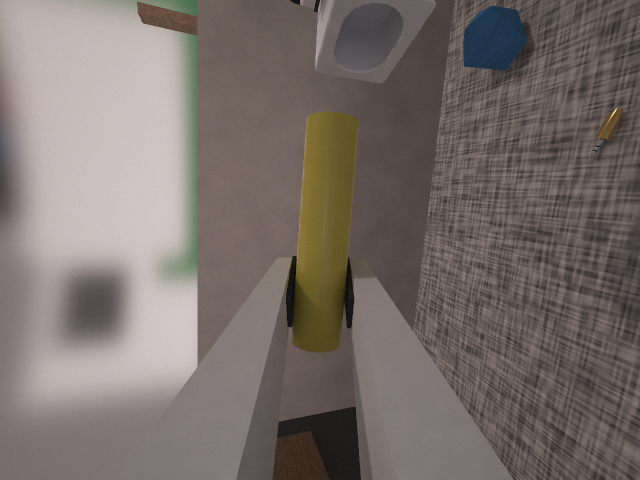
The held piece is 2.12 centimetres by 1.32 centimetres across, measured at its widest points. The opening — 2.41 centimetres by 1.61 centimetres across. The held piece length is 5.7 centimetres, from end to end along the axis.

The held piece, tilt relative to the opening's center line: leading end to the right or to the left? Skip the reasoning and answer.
Right
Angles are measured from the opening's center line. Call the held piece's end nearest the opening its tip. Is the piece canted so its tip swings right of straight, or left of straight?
Right
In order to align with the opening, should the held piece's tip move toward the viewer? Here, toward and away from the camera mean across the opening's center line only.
No
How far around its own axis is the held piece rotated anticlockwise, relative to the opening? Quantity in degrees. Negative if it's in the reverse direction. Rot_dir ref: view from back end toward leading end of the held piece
11
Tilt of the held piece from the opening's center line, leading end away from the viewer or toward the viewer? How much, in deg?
9° toward
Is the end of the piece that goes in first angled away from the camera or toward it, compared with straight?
toward
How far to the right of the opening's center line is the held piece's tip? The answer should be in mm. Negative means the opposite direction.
-8.3
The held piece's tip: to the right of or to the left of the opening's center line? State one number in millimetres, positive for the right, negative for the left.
-8.3
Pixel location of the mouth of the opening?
[366, 43]
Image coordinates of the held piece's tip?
[332, 126]
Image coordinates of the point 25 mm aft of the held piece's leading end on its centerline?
[325, 220]
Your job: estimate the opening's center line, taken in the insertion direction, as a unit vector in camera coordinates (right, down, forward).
[0.05, -1.00, 0.09]
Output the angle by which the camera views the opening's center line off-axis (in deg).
51
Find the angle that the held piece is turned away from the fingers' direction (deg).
64
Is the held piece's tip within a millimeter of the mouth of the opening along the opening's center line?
No
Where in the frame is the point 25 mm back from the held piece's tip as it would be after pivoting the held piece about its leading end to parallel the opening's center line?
[328, 219]
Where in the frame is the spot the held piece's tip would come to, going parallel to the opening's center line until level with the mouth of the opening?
[336, 39]
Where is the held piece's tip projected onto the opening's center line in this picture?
[363, 129]
